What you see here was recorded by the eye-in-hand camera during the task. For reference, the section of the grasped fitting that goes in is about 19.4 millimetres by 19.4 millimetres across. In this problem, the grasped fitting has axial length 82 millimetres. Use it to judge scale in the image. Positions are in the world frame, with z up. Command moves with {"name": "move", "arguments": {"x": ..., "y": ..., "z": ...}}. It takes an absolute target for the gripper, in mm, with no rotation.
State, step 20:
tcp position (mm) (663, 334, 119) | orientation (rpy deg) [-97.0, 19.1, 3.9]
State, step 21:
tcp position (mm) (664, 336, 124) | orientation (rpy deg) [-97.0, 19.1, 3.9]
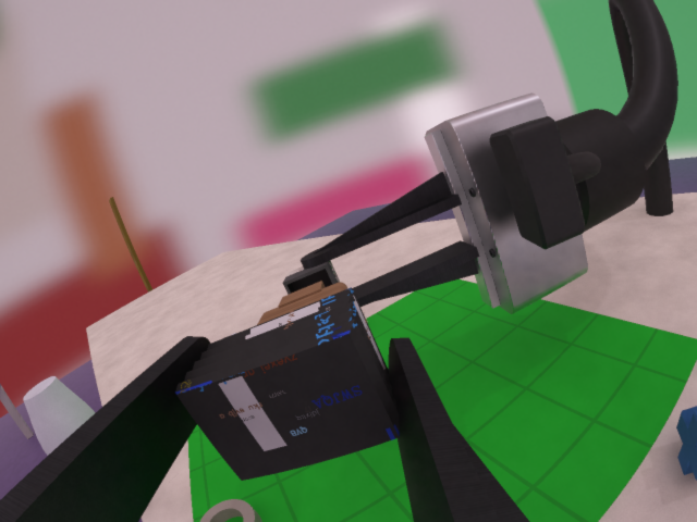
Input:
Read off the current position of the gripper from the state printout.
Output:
(664, 336, 124)
